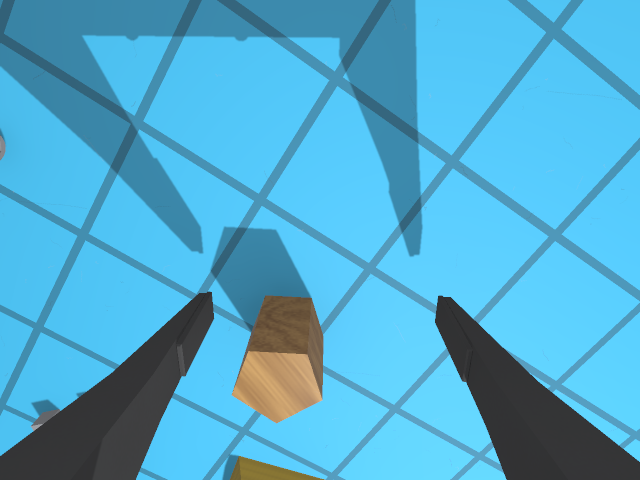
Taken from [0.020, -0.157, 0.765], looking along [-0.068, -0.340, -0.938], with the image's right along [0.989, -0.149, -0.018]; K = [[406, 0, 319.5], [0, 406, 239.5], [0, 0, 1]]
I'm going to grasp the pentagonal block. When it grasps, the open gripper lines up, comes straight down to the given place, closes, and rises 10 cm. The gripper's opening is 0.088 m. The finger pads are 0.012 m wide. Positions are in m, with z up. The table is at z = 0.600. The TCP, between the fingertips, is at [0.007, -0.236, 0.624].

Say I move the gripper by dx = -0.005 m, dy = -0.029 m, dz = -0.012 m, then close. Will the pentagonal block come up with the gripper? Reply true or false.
true
